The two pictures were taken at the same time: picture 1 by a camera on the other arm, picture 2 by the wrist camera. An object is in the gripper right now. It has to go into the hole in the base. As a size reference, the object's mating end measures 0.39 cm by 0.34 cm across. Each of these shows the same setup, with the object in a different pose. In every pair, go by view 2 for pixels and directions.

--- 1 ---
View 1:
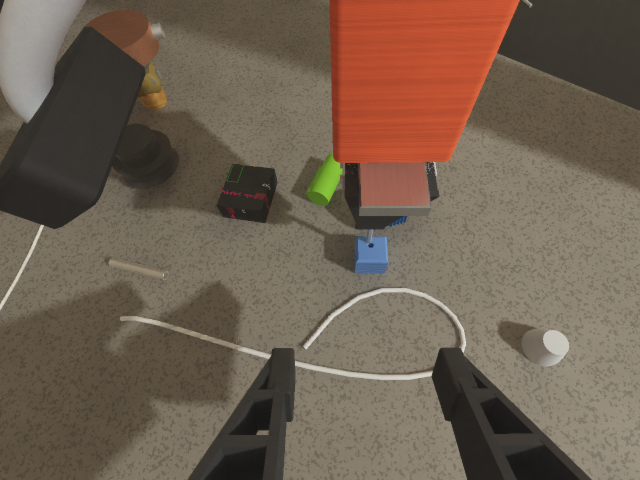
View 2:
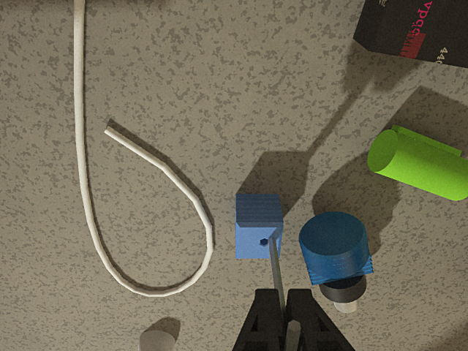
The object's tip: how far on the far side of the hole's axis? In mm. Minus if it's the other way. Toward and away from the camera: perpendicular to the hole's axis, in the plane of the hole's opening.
-1.0

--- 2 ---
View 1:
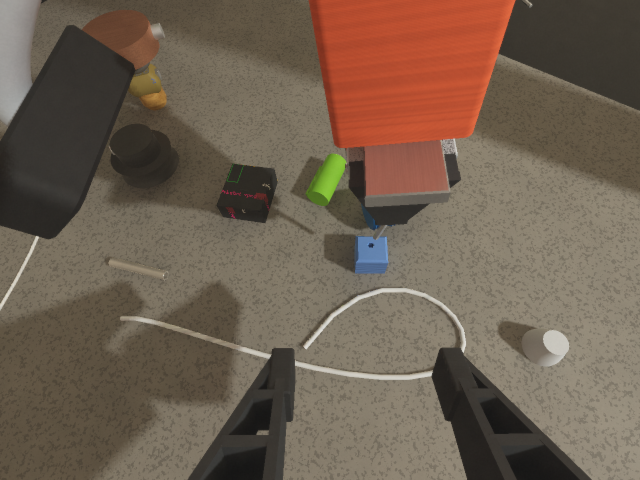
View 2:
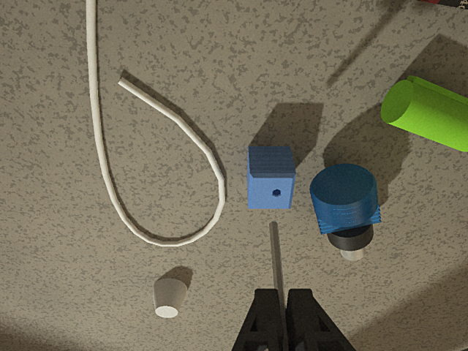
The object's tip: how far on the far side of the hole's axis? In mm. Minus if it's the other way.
+1.0

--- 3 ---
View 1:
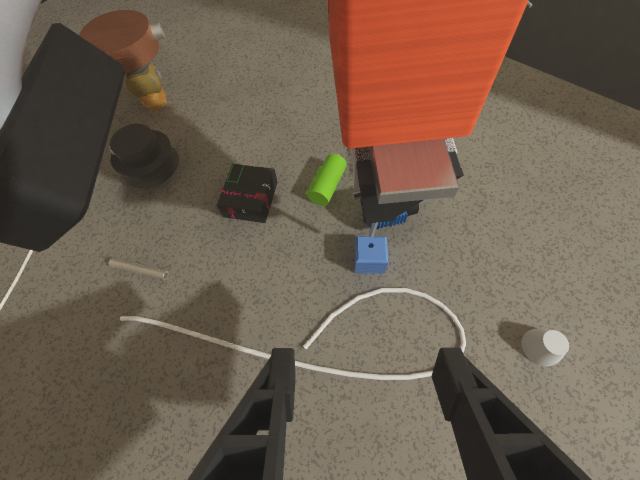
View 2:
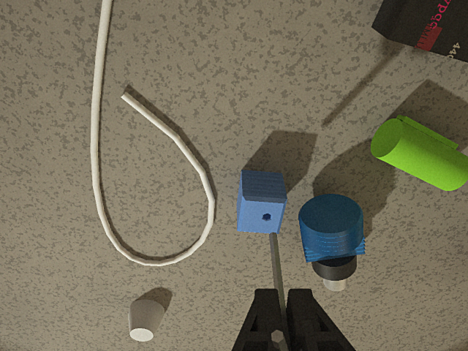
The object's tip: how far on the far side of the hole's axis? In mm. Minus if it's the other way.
-0.3
